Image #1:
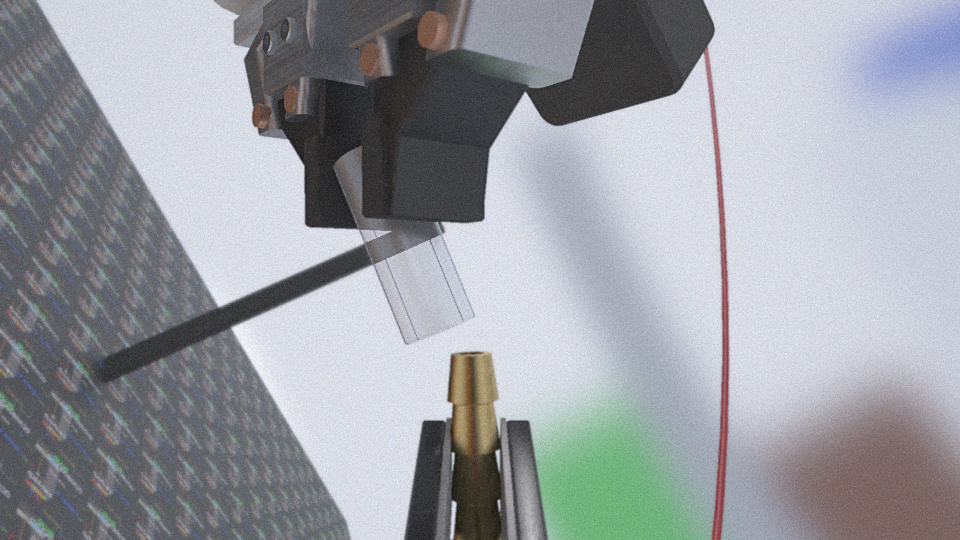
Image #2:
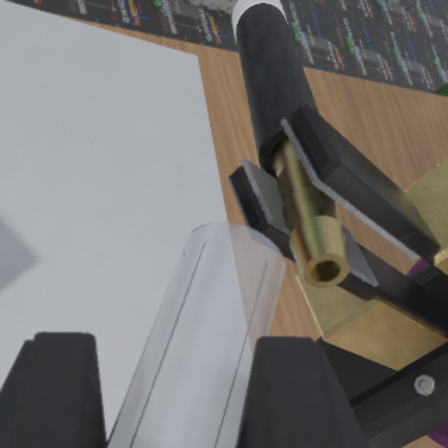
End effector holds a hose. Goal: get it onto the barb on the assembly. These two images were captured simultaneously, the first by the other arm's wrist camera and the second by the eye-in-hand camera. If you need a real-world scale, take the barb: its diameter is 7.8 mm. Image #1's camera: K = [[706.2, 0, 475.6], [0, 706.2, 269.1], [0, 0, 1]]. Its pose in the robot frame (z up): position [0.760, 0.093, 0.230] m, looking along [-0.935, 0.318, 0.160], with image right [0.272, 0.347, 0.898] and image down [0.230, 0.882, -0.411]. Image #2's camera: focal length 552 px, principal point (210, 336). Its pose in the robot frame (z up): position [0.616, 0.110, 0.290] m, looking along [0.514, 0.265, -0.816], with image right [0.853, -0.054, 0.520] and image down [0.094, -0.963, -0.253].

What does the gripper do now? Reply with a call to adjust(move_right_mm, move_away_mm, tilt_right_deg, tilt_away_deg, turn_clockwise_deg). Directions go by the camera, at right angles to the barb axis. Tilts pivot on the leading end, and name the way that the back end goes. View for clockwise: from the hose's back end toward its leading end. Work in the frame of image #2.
adjust(10.8, 7.5, 20, -7, 0)
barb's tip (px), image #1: (471, 353)
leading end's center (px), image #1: (441, 331)
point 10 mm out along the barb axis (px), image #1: (468, 285)
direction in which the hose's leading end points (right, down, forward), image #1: [0.38, 0.92, -0.09]
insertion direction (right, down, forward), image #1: [0.04, 1.00, 0.00]
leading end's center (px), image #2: (234, 257)
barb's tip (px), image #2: (325, 271)
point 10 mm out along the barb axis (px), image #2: (341, 327)
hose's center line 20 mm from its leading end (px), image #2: (187, 404)
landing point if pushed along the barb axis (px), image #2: (233, 245)
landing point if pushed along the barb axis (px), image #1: (441, 345)
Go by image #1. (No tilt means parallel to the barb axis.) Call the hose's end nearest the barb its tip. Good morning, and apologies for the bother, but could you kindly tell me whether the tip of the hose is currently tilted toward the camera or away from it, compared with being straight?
Toward
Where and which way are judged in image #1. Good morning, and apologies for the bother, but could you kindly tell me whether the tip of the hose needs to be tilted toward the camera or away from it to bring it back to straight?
Away
